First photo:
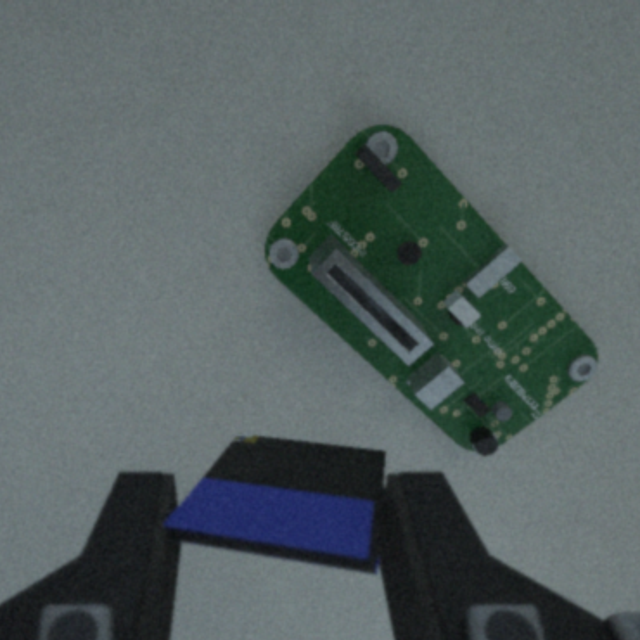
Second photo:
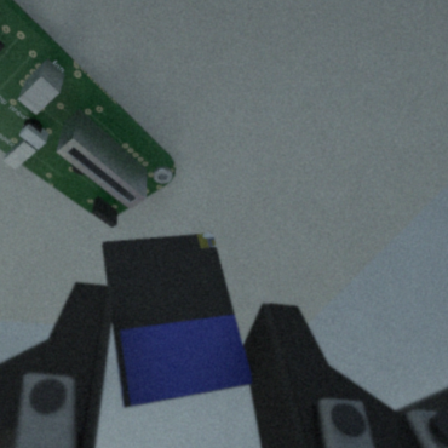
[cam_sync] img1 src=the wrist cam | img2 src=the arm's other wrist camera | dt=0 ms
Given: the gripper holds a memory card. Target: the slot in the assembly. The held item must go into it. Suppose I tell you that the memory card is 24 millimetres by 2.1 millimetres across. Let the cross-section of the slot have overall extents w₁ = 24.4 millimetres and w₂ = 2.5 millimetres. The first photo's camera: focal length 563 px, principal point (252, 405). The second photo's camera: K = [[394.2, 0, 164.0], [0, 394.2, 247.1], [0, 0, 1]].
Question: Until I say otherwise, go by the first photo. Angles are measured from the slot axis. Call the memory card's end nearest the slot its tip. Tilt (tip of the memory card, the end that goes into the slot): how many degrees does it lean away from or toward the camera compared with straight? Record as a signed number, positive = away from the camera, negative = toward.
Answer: 14°
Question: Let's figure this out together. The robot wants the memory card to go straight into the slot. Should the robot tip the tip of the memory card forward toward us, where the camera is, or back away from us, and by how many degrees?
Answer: Forward toward us, 14 degrees.
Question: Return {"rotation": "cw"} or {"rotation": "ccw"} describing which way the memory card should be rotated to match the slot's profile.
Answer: {"rotation": "cw"}
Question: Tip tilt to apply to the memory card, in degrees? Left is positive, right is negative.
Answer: +8°
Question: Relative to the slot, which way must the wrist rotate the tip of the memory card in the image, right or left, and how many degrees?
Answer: Left, 8 degrees
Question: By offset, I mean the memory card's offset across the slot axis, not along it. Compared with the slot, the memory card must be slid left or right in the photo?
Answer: Right
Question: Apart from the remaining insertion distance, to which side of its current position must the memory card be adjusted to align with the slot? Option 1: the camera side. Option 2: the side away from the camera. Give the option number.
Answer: 1
